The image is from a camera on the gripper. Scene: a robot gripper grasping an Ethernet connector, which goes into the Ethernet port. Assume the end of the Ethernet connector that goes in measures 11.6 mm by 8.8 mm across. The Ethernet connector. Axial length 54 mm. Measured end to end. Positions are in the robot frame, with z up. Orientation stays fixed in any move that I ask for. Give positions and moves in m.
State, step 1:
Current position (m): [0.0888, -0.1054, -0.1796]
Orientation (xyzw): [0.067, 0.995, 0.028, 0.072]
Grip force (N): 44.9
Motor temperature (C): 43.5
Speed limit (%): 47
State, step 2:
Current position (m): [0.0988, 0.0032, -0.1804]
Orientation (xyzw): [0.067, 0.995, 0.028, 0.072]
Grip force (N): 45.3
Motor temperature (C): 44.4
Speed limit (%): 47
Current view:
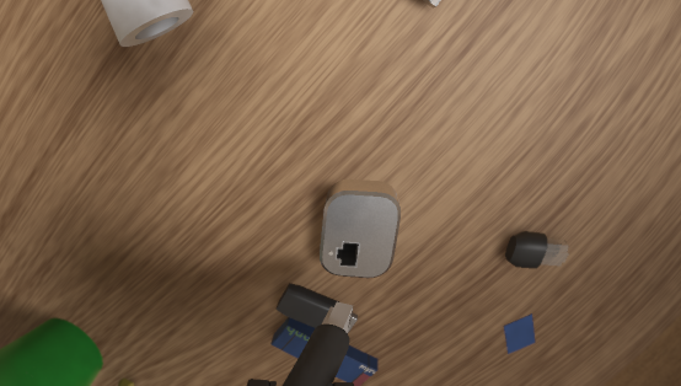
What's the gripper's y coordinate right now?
0.0032 m
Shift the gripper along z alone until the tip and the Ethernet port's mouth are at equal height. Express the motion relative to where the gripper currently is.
[0.0000, 0.0000, -0.0327]
